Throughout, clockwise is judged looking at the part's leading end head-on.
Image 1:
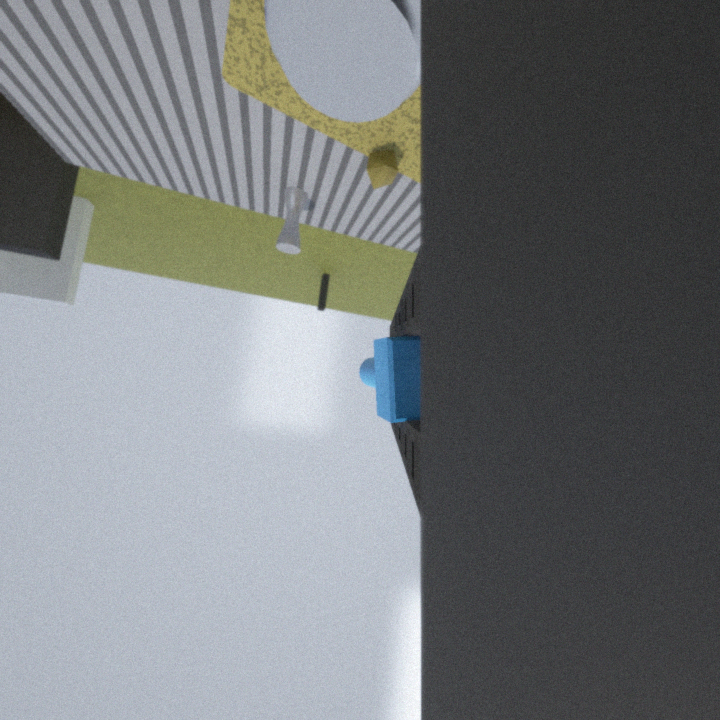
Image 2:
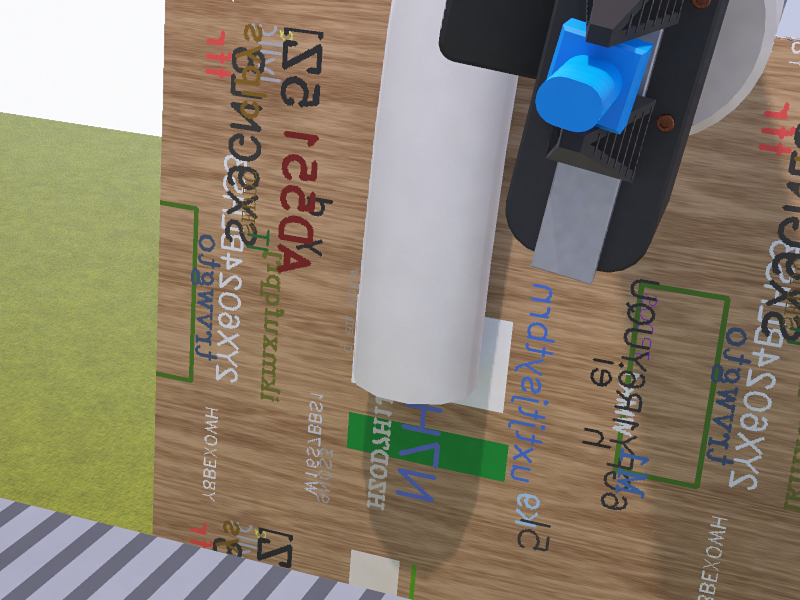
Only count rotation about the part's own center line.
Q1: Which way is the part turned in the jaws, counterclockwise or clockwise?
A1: Clockwise
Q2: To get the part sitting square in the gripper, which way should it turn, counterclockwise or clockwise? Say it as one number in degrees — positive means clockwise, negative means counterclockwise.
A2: -3
